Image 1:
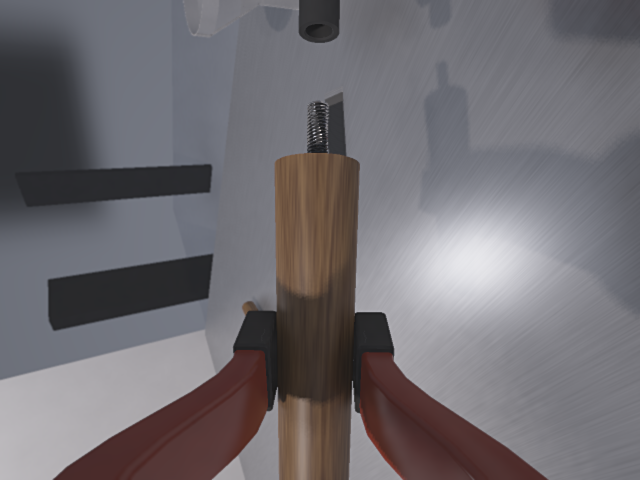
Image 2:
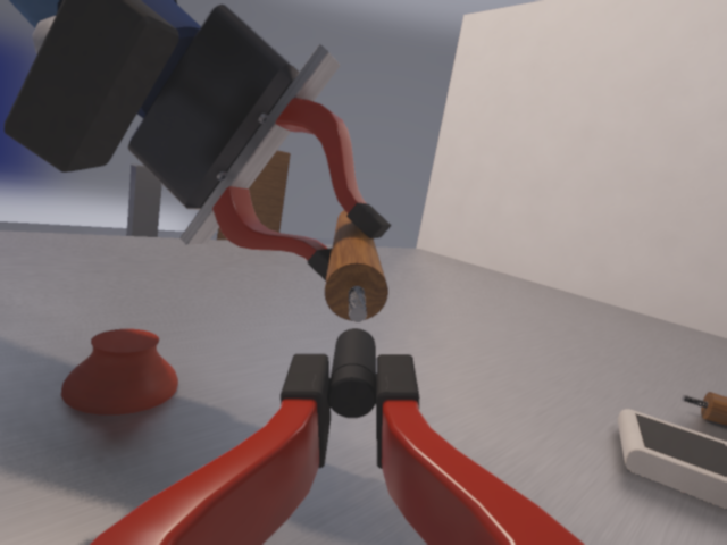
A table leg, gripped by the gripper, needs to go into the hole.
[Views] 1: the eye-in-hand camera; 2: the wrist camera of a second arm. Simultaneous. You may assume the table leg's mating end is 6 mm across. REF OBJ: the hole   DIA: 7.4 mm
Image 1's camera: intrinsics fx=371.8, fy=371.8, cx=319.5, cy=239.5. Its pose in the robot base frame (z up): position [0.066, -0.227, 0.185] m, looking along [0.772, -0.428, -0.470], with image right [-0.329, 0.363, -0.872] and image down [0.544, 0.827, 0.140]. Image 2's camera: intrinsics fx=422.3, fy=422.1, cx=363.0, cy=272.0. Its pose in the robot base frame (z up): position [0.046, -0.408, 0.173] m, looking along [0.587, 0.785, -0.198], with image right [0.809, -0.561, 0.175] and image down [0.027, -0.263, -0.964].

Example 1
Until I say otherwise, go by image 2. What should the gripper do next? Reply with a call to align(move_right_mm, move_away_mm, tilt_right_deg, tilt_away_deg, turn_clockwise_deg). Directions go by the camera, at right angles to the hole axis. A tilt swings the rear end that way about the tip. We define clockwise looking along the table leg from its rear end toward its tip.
align(0.0, 0.0, 3, 2, 0)
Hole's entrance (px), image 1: (319, 32)
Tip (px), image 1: (317, 104)
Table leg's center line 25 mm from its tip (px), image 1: (316, 194)
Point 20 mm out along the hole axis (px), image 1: (317, 105)
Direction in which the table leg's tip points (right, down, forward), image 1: [0.01, -1.00, 0.06]
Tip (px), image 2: (357, 315)
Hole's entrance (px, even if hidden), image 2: (355, 346)
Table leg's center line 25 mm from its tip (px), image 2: (355, 284)
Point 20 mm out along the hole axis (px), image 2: (357, 315)
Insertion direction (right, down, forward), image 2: [-0.02, 0.34, -0.94]
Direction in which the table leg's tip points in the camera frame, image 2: [0.04, 0.38, -0.92]
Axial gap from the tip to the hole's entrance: 20.0 mm
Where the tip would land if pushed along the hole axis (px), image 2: (355, 346)
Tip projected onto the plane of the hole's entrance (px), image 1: (318, 32)

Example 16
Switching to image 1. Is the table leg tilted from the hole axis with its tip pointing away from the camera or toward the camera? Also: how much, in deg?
Away, 4 deg

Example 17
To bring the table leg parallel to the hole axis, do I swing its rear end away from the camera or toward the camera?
Away
